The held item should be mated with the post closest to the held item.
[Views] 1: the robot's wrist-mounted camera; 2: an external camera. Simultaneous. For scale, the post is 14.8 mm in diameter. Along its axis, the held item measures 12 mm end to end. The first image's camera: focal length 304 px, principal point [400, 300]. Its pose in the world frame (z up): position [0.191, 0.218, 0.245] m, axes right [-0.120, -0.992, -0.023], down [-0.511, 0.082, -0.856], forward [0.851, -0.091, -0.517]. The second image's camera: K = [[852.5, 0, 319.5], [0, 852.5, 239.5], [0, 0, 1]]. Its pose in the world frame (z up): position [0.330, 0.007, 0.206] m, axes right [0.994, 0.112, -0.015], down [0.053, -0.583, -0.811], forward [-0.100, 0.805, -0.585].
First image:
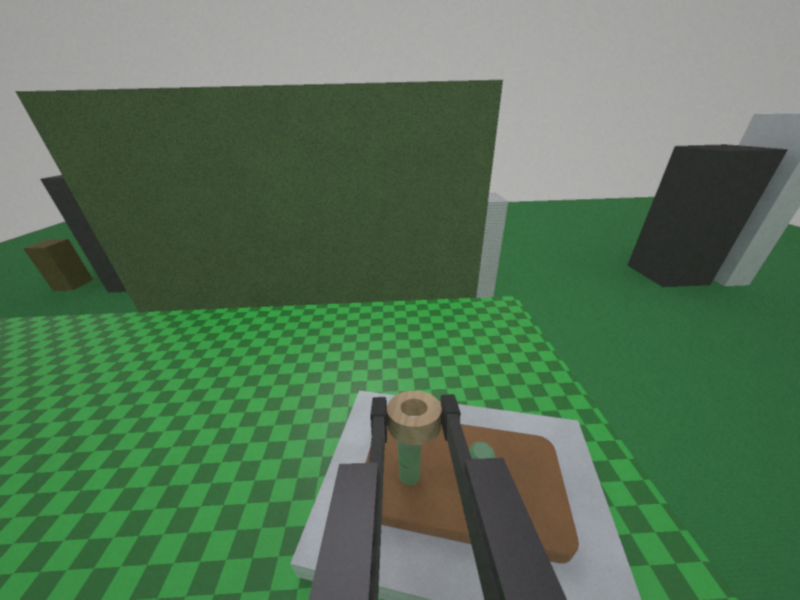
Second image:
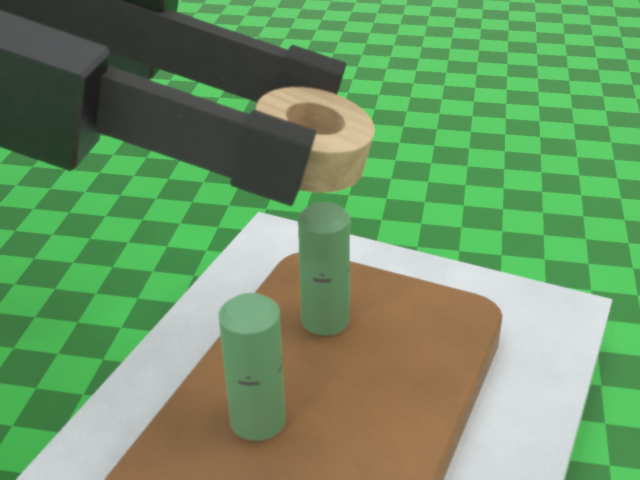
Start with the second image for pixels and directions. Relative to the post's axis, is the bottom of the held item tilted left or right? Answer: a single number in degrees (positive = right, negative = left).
-12.1
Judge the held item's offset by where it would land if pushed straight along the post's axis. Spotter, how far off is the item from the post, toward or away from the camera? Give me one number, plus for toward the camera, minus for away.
+2.0 mm
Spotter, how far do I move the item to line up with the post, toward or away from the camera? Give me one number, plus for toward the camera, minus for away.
-2.0 mm
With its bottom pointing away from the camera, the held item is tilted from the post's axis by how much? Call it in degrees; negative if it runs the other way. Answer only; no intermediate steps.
3.0
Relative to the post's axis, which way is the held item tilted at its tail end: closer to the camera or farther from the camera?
Closer
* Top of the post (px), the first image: [409, 439]
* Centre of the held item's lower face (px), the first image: [414, 425]
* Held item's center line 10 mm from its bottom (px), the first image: [414, 410]
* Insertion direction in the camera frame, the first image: [0.02, 0.86, 0.52]
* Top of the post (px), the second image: [323, 212]
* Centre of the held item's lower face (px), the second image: [306, 158]
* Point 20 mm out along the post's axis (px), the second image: [322, 149]
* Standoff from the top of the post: 18.6 mm
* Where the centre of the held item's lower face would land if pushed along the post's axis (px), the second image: [308, 216]
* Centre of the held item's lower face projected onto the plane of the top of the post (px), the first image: [414, 444]
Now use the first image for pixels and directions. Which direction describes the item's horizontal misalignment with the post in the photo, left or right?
Right
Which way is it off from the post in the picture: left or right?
Right
